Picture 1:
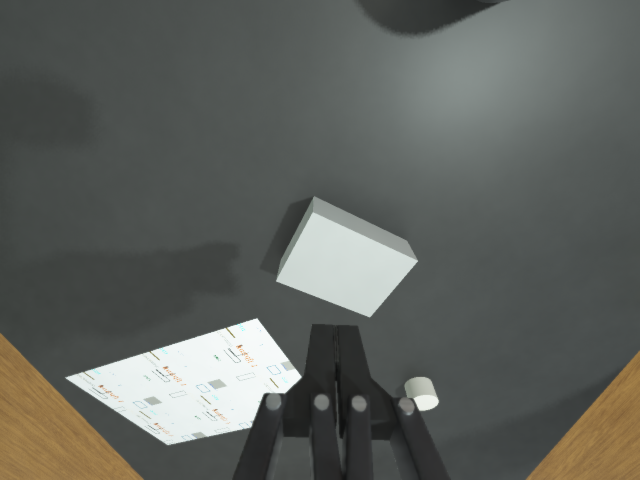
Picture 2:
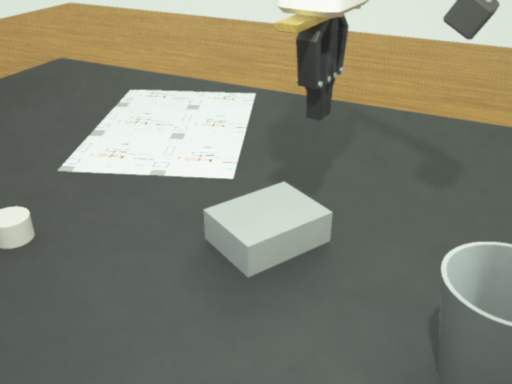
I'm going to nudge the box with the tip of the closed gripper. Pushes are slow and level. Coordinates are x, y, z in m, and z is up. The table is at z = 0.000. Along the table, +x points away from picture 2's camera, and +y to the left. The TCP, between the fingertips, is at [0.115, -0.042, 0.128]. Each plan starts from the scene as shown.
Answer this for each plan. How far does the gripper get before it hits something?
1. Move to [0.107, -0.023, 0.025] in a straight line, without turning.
About 0.098 m
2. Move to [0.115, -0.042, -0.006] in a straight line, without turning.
About 0.097 m
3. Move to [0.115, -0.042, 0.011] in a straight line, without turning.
About 0.096 m
